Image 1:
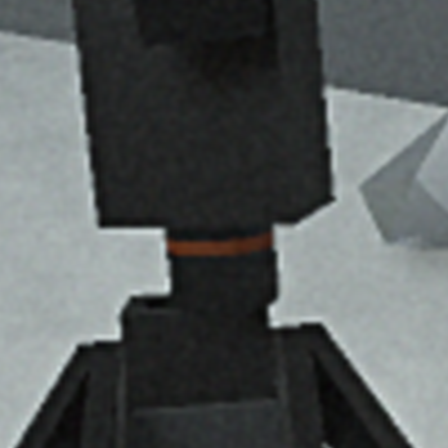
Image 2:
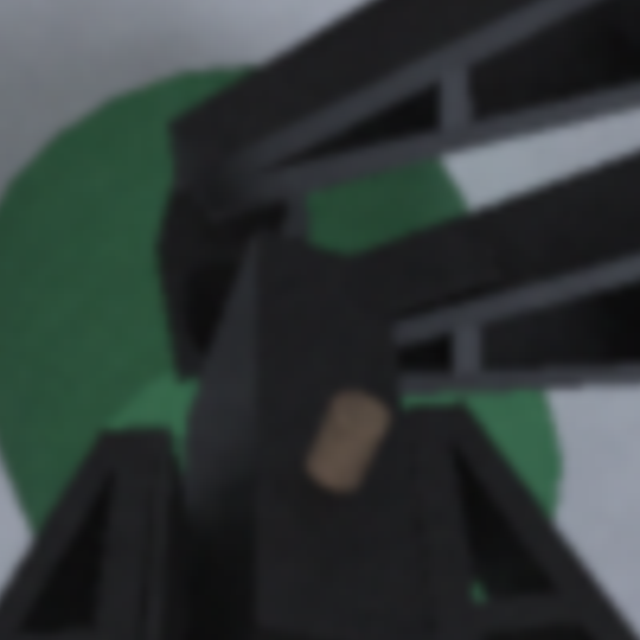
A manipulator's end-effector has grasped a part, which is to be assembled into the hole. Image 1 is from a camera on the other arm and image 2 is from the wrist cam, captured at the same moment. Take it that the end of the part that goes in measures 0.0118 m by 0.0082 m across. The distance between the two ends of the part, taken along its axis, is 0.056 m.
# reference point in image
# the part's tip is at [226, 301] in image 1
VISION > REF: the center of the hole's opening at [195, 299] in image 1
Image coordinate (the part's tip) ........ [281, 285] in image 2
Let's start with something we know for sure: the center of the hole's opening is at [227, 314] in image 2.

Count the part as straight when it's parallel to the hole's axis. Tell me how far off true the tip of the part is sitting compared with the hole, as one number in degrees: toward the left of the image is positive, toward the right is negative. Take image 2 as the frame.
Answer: 5°

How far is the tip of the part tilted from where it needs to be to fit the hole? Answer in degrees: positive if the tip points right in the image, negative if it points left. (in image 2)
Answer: -5°

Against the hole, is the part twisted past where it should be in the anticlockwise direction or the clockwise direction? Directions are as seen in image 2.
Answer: clockwise

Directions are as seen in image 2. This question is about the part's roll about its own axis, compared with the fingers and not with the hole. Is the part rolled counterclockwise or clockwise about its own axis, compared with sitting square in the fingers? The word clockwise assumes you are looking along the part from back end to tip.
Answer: Clockwise

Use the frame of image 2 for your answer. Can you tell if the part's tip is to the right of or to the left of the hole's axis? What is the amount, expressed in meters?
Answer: 0.0046 m right

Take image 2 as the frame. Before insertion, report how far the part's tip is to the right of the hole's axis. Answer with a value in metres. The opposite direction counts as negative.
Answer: 0.0046

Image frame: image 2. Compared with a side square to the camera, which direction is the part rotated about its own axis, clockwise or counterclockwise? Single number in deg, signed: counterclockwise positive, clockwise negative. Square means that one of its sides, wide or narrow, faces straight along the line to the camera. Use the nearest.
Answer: -19

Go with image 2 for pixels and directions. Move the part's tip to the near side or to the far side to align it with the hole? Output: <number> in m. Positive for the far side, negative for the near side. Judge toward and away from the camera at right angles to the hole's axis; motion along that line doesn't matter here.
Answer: 0.0047

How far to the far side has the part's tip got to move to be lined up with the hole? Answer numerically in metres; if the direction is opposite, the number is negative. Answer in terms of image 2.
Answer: 0.0047
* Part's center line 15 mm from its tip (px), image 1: [211, 160]
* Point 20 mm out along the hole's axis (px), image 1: [178, 117]
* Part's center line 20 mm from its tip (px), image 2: [283, 418]
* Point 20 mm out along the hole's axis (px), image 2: [205, 447]
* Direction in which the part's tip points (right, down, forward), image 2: [-0.12, -0.48, 0.87]
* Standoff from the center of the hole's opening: 0.0005 m
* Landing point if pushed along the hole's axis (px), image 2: [282, 282]
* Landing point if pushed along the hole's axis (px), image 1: [227, 306]

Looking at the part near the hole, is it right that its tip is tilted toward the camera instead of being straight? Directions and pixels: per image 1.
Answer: No

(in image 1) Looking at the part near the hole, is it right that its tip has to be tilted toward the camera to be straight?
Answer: Yes
